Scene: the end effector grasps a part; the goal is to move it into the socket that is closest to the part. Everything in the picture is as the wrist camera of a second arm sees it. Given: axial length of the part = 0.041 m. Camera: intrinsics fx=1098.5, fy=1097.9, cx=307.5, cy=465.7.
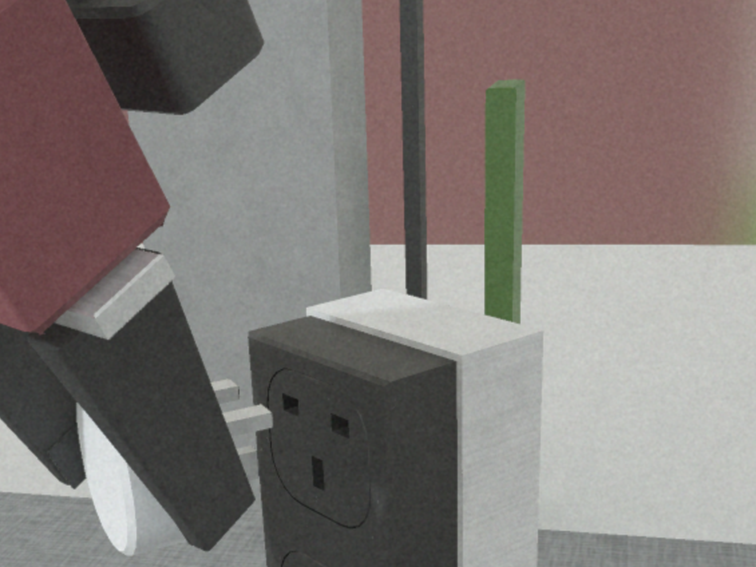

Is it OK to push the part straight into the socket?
Not yet. Swing the part's tail end 4 degrees toward the bottom of the picture and 10 degrees to the near side, pivoting on its leading end. Shift the part 0.0083 m toward the bottom of the picture and 0.0010 m to the near side. Then push it straight in.
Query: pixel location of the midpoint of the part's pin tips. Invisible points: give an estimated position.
(254, 435)
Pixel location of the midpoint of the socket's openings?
(316, 448)
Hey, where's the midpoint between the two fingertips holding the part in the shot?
(152, 491)
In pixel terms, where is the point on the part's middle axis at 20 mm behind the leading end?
(182, 452)
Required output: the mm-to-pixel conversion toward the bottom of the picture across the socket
3.7
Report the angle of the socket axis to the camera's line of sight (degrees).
58
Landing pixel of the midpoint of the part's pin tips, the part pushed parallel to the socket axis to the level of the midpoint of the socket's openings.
(305, 419)
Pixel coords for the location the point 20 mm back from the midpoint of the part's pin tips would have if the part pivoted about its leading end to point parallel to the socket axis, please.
(188, 456)
